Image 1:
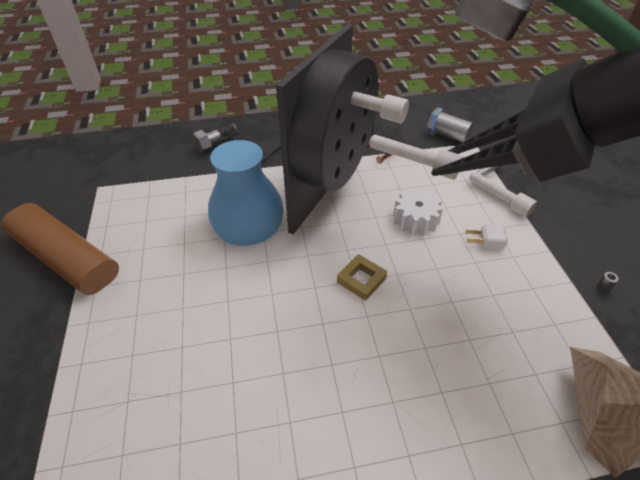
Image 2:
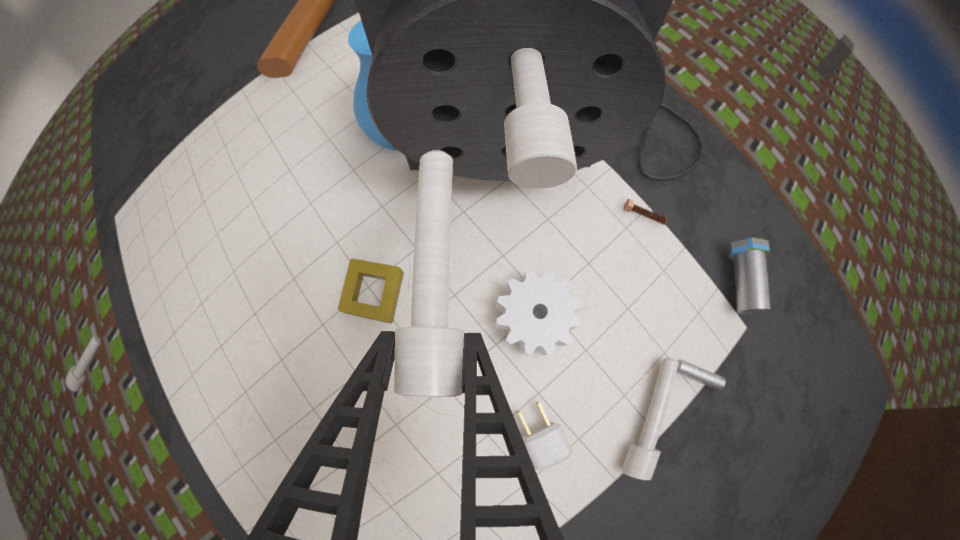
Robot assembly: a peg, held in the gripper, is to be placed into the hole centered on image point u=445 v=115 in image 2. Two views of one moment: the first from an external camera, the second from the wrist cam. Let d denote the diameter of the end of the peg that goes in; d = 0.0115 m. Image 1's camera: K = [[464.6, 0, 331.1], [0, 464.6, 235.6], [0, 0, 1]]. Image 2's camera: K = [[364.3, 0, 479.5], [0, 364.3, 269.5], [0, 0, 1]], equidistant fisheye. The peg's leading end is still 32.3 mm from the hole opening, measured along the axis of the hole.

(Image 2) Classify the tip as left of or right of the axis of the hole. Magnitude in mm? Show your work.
Tip at [436, 156], hole at [445, 115]
Gap along the axis ≈ 32.3 mm
Pushed straight in, it lands at [438, 89]
Its miss has a component of 7.4 px left
Scale that way ≈ 2.41 px/mm
Offset = 7.4 / 2.41 = 3.1 mm
So: left, 3.1 mm
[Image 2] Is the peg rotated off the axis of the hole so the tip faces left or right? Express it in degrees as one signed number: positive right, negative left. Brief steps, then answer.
Tip at [436, 156]
50 mm back along its center line: [430, 297]
If it were straight, that would be at [435, 297]
The difference has a component of 5.5 px left
At about 3.26 px/mm, that's 5.5 / 3.26 = 1.7 mm
Its tail end leans asin(1.7 / 50) = 2° that way, so its tip points right
So: 2
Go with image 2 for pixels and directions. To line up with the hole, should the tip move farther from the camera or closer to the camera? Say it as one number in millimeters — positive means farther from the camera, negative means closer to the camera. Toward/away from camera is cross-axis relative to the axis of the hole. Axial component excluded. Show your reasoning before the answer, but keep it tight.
Image 2: tip at [436, 156], hole at [445, 115]
Image 1: tip at [371, 140], hole at [338, 145]
Let g be the gap along the axis, d the offset away from image 2's camera, and s the offset to the right in image 2
s ≈ -3.1 mm
In image 2 it looks 14.6 mm out along the axis: 0.78 g + 0.63 d + 0.01 s = 14.6
In image 1 it looks -12.3 mm across the axis (down is positive): 0.84 d - 0.54 s = -12.3
Solving: g = 32.2 mm, d = -16.6 mm
So: 16.6
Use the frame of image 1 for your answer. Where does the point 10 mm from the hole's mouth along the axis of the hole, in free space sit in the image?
[347, 148]
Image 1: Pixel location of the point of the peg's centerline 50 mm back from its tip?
[425, 157]
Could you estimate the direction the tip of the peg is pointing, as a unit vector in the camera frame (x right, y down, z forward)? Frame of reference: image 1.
[-0.88, -0.35, 0.32]
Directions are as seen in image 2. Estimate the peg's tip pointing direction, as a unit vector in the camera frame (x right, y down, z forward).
[0.00, -0.97, 0.25]
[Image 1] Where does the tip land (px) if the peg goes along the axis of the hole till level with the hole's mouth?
[337, 130]
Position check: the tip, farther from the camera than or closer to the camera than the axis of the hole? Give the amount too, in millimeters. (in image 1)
closer, 11.3 mm
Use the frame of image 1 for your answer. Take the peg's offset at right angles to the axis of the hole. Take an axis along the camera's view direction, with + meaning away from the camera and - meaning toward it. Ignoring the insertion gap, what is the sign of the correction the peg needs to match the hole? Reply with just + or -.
+
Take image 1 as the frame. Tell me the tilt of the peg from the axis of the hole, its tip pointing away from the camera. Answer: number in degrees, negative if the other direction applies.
2
